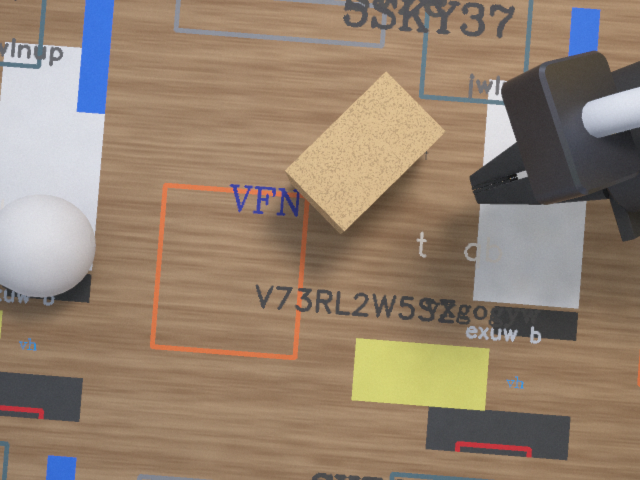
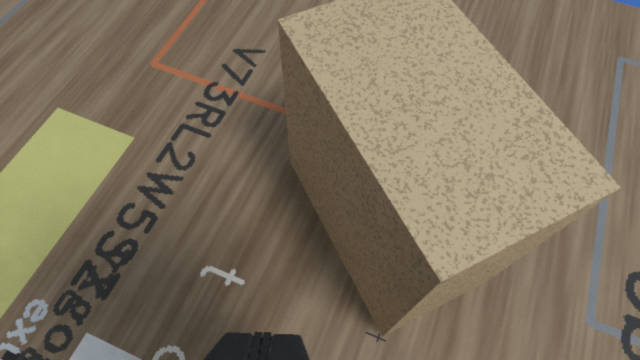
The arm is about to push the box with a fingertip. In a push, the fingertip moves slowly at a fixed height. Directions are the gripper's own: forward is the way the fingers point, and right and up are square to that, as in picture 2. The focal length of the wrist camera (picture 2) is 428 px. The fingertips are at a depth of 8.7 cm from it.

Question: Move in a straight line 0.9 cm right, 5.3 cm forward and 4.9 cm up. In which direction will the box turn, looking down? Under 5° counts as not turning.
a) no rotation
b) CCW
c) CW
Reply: c

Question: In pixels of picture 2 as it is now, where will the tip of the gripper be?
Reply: [318, 76]

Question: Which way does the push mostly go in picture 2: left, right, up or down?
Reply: up

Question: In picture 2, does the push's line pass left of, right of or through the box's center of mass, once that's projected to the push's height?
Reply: Left of it
